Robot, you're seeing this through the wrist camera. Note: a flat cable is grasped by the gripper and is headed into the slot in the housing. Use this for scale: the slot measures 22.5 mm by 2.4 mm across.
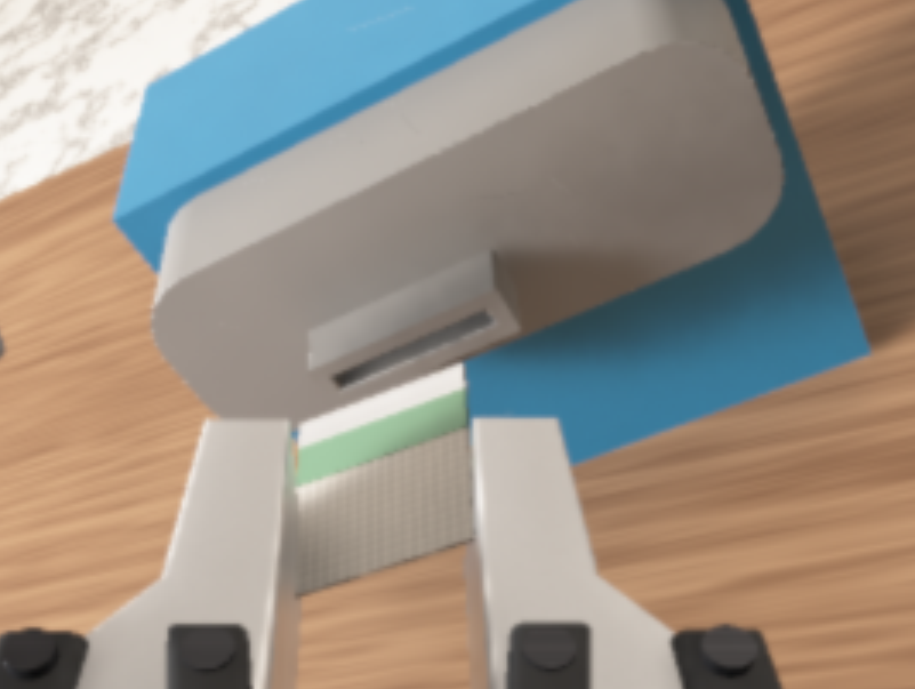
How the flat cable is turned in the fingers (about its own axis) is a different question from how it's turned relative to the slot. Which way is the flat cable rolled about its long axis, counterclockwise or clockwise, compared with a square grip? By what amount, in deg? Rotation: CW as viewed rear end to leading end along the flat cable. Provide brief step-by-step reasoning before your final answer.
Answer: Across its leading end, its midline runs from (301, 426) to (464, 366)
Square in the fingers, that would run from (289, 398) to (472, 396)
So it's rolled about 26° counterclockwise
So: 26 degrees counterclockwise
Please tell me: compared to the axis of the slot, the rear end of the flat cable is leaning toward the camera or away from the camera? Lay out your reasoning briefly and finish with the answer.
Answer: If it were straight, the flat cable would be seen about 41° from end-on
It's seen about 43° from end-on
Its rear end leans 43 - 41 = 2° away from the camera, so its leading end points toward the camera
So: away
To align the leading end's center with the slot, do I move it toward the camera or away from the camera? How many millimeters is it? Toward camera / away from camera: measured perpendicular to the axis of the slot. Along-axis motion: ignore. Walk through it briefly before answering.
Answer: Leading end at (381, 397), slot at (412, 351)
Gap along the axis ≈ 17.1 mm
Pushed straight in, it lands at (381, 305)
Its miss has a component of 46.3 px toward the camera
Scale that way ≈ 6.3 px/mm
Offset = 46.3 / 6.3 = 7.3 mm
So: 7.3 mm away
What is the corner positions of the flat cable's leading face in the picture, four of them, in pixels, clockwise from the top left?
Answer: (299, 424), (462, 363), (466, 369), (303, 429)
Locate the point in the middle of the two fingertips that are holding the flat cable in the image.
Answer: (383, 499)
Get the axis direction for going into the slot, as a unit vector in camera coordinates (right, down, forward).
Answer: [0.00, -0.75, 0.66]
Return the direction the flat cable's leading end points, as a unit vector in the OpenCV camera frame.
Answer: [-0.01, -0.78, 0.63]
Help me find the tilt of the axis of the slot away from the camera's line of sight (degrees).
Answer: 39
